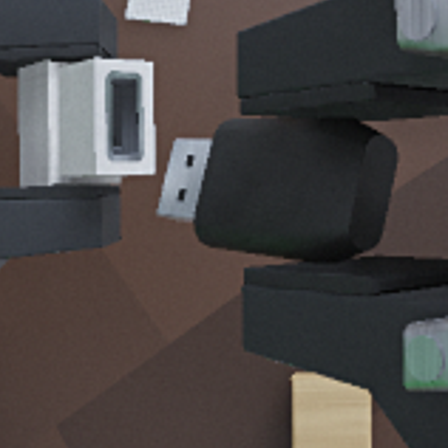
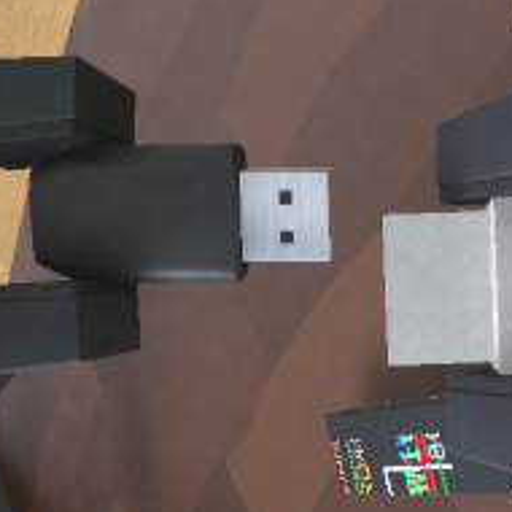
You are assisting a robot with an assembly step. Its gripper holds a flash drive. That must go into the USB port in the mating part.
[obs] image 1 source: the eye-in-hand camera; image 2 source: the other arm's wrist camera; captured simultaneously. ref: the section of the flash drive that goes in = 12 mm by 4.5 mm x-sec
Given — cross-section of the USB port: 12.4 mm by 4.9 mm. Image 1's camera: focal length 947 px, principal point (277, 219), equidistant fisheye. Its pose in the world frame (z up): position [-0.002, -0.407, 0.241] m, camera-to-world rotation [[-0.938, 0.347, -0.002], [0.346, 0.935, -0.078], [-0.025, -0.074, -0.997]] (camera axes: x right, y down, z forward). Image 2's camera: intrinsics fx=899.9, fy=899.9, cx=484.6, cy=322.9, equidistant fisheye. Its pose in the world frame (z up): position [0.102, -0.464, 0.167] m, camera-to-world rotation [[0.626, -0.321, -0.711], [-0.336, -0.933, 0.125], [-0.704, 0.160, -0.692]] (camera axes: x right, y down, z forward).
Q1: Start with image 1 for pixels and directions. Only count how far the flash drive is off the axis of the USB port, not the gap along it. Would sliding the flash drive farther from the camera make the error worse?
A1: Yes
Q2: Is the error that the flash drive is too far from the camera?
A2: Yes
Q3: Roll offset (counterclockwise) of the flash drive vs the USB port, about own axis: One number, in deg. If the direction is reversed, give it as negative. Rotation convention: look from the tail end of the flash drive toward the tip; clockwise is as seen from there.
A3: -15.7
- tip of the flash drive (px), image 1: (176, 180)
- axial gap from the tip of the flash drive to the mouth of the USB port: 7 mm
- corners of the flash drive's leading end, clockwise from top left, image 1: (174, 139), (196, 147), (179, 221), (155, 214)
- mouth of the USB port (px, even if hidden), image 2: (387, 290)
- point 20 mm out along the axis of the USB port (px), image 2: (233, 297)
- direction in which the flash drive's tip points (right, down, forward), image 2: [1.00, 0.02, 0.06]
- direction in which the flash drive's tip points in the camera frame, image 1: [-0.64, -0.07, 0.76]
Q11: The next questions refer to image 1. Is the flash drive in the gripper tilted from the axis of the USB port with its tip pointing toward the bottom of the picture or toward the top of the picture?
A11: up
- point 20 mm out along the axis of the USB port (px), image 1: (196, 105)
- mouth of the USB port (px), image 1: (124, 116)
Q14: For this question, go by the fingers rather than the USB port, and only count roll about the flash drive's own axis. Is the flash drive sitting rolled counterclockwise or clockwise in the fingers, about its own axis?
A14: clockwise
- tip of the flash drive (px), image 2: (331, 214)
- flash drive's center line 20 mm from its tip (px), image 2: (186, 213)
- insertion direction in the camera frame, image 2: [1.00, -0.04, 0.06]
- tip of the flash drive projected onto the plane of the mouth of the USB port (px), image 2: (386, 211)
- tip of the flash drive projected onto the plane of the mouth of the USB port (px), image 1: (151, 181)
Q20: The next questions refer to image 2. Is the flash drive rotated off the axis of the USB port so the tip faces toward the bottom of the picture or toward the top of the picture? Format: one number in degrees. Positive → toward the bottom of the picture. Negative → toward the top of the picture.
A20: 3.2
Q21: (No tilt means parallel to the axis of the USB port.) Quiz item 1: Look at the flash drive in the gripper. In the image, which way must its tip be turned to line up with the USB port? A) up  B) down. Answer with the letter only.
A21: A
